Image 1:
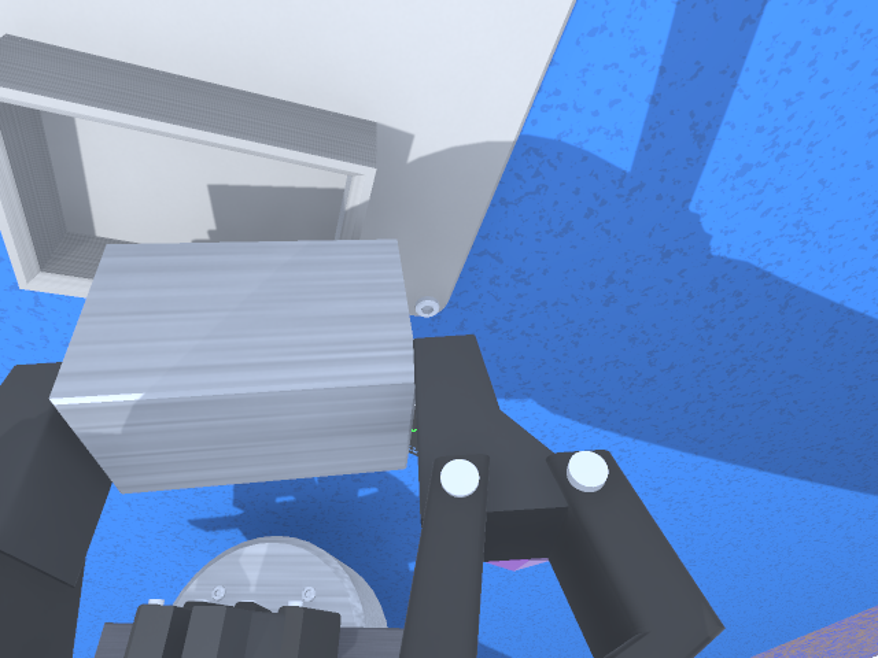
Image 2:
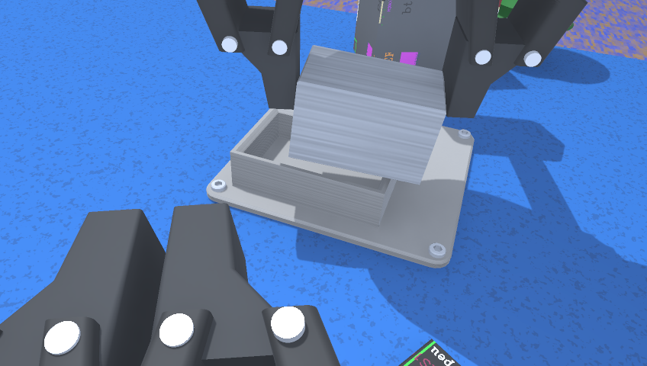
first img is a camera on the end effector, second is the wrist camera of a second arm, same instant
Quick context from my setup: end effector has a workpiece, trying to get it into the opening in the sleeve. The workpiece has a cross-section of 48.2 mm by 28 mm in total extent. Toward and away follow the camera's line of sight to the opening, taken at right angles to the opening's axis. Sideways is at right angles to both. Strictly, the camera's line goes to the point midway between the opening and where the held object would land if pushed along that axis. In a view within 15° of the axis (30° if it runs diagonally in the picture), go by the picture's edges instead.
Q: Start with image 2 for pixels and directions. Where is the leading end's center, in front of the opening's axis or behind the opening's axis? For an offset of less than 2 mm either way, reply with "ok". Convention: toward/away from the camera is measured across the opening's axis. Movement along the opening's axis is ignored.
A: in front
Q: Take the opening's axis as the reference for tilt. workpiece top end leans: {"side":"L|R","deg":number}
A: {"side":"R","deg":4}
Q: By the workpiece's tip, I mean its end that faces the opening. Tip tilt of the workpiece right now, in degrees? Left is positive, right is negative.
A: +4°
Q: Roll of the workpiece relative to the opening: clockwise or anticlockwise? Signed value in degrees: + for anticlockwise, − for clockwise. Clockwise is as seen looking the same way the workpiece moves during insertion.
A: 11
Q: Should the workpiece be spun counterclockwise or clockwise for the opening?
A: Clockwise
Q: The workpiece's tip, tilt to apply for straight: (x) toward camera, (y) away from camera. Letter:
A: x
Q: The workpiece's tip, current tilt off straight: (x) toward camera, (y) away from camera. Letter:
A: y
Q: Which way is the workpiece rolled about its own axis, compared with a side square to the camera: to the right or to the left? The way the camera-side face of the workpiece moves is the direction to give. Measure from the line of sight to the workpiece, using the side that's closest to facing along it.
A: right
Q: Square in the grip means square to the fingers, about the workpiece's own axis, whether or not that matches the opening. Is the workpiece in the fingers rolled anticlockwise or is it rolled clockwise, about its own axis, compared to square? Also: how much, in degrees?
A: 8° clockwise
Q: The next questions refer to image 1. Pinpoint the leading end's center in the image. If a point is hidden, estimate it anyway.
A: (268, 296)
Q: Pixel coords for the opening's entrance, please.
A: (186, 232)
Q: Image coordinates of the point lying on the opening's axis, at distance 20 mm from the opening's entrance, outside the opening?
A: (155, 308)
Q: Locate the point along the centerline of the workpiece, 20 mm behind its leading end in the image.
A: (262, 380)
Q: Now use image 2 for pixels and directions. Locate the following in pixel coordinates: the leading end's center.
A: (357, 149)
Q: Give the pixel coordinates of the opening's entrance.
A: (323, 143)
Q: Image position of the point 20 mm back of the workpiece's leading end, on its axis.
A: (368, 104)
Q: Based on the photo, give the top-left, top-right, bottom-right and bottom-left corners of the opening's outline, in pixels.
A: (278, 108), (398, 138), (377, 185), (242, 149)
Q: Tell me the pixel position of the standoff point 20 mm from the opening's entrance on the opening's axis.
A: (326, 100)
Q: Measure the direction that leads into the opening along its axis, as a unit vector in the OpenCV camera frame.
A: [-0.06, 0.77, 0.63]
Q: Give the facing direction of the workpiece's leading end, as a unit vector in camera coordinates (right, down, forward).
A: [-0.13, 0.73, 0.67]
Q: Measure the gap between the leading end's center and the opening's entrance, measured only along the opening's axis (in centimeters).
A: 0.63
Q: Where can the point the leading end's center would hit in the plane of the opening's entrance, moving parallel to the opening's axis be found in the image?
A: (355, 162)
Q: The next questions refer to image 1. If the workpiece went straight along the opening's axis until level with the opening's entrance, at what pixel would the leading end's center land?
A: (272, 274)
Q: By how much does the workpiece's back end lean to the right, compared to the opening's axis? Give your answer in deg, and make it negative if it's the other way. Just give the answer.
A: 5
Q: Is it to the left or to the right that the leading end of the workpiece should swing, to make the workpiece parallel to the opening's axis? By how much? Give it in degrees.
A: 5° right
